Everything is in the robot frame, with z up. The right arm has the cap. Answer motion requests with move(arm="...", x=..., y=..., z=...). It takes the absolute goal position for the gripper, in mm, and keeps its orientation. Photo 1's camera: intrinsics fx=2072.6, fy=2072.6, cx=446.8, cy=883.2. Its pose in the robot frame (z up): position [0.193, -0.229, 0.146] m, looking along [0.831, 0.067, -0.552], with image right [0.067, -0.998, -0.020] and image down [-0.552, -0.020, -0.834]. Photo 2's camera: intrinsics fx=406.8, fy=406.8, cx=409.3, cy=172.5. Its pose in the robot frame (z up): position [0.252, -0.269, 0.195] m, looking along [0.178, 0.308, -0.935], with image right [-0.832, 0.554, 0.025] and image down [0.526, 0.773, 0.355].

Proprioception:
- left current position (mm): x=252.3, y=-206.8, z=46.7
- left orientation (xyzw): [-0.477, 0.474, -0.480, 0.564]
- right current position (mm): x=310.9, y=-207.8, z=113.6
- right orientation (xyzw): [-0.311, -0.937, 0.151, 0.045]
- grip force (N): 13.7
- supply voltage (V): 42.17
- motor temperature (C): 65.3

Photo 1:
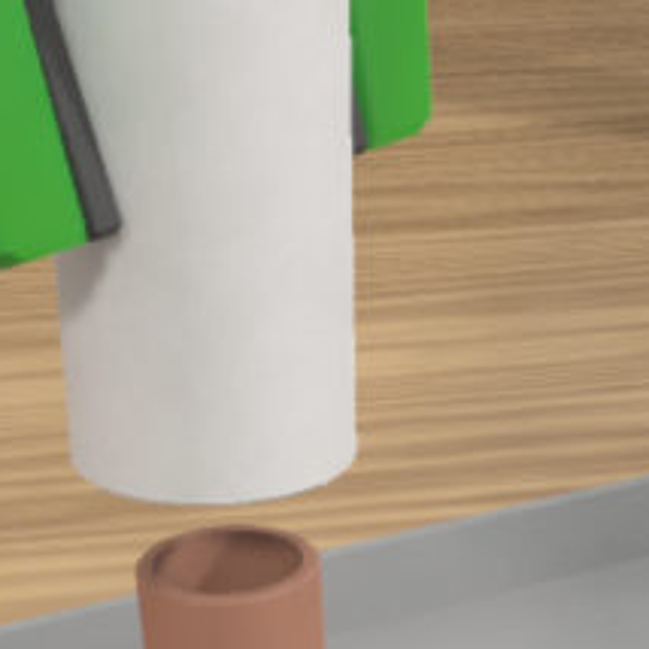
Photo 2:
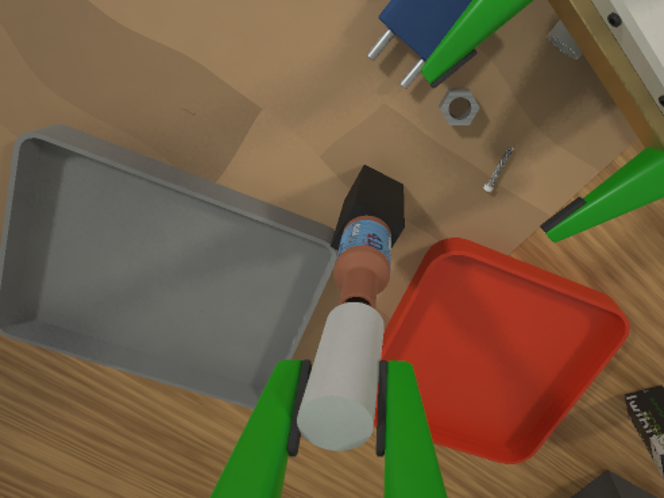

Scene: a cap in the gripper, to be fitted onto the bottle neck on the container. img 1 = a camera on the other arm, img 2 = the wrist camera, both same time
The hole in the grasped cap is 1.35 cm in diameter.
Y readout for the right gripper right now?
-207.8 mm
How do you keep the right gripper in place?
move(arm="right", x=310.9, y=-207.8, z=113.6)
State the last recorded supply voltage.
42.17 V
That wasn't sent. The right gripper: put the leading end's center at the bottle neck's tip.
move(arm="right", x=311.1, y=-208.0, z=106.6)
